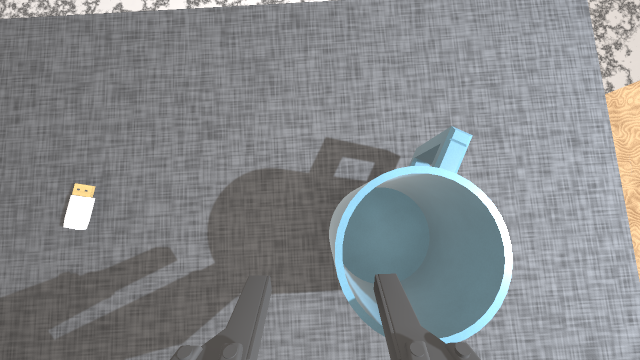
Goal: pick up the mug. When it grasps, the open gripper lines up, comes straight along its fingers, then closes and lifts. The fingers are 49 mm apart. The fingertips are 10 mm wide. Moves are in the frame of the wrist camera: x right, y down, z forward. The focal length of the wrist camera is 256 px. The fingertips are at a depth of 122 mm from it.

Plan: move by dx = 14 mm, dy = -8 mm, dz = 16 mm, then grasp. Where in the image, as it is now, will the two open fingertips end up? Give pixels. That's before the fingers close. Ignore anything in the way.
(301, 255) and (392, 253)

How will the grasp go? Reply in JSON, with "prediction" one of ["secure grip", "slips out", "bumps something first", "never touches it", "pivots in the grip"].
{"prediction": "secure grip"}

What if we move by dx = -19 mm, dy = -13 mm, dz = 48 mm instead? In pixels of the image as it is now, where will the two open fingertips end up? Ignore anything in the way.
(256, 234) and (330, 233)

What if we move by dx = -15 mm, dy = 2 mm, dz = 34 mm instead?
(257, 263) and (338, 262)

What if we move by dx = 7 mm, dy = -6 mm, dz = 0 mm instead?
(285, 271) and (388, 269)
